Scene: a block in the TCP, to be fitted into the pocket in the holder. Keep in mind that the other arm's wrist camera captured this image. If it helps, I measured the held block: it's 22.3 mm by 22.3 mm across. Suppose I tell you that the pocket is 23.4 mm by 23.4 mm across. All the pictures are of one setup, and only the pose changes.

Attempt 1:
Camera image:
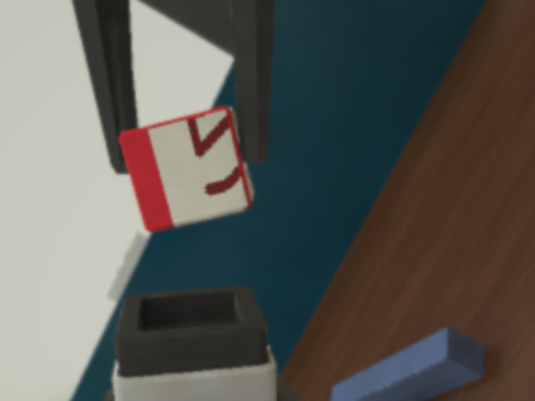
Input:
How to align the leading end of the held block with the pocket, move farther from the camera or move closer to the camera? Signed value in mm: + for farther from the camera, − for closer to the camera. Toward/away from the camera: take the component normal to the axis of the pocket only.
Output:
1
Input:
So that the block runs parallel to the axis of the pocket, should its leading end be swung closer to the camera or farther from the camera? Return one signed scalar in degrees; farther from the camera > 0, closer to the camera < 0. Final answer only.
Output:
3
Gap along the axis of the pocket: 22 mm

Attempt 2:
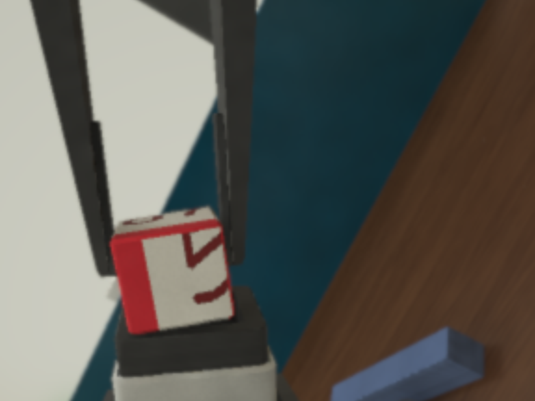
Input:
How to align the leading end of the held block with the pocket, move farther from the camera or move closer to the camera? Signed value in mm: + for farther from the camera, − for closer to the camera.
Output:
5
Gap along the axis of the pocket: 2 mm

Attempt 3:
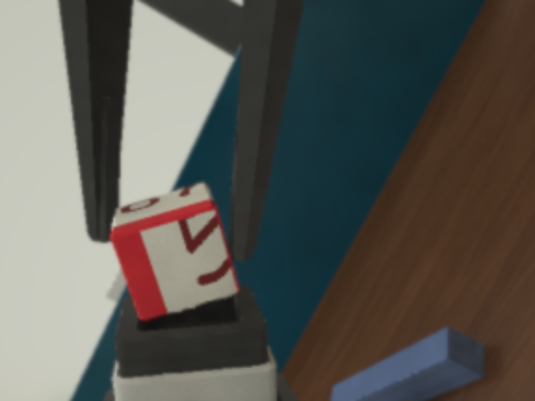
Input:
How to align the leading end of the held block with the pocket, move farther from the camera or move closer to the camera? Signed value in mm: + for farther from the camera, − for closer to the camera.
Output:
0
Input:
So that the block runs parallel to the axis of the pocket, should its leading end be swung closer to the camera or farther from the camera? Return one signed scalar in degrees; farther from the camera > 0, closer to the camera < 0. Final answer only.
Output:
-6
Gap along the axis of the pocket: 5 mm

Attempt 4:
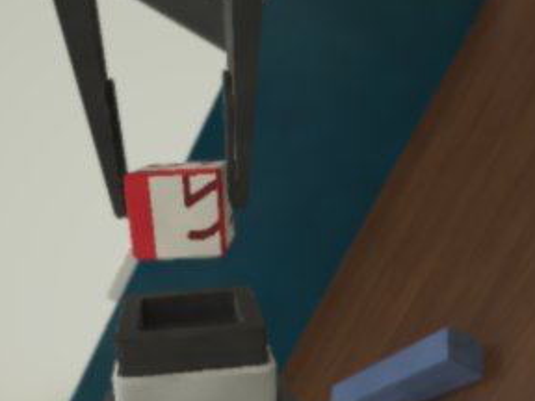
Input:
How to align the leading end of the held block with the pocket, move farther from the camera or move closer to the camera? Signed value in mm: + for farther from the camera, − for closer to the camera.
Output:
-18
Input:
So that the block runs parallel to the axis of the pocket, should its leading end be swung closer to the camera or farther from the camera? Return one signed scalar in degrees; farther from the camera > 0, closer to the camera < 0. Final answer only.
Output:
0
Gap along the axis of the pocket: 11 mm

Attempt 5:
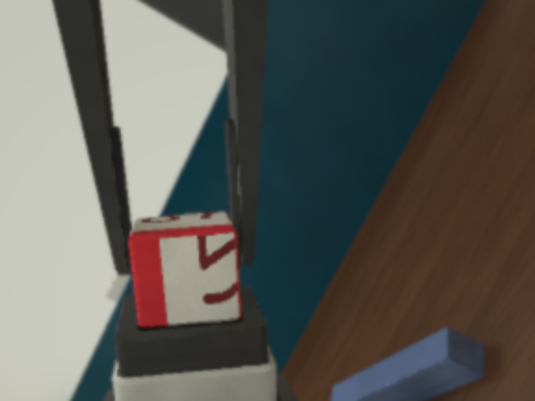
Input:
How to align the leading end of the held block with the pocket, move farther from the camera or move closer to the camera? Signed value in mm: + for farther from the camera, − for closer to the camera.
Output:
0
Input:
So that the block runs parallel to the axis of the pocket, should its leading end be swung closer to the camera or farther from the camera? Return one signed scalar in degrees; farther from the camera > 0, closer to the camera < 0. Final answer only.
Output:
0
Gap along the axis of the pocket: 0 mm

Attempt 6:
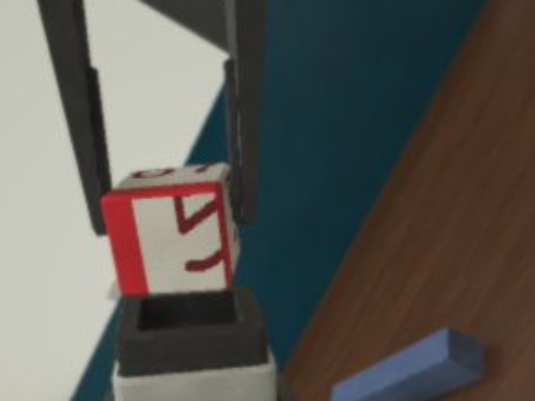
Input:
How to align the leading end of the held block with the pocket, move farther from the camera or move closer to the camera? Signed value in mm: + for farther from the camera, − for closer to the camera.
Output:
9
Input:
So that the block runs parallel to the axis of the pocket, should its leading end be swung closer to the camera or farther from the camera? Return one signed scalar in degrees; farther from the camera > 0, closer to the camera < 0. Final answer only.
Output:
-6
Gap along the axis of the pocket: 11 mm

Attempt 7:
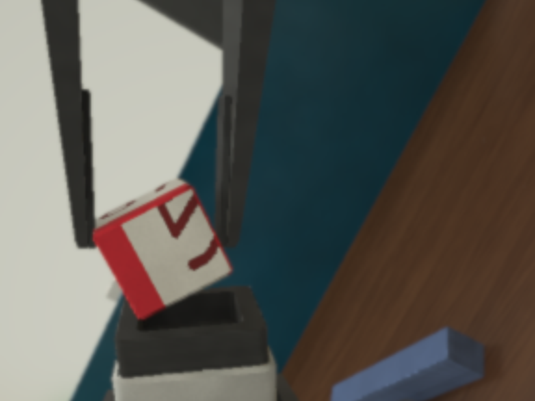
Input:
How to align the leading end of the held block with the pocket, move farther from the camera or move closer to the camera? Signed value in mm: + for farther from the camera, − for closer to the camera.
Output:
3
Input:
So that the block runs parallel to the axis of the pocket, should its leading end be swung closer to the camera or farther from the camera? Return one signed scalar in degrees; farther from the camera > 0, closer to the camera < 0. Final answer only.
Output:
-1
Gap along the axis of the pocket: 7 mm
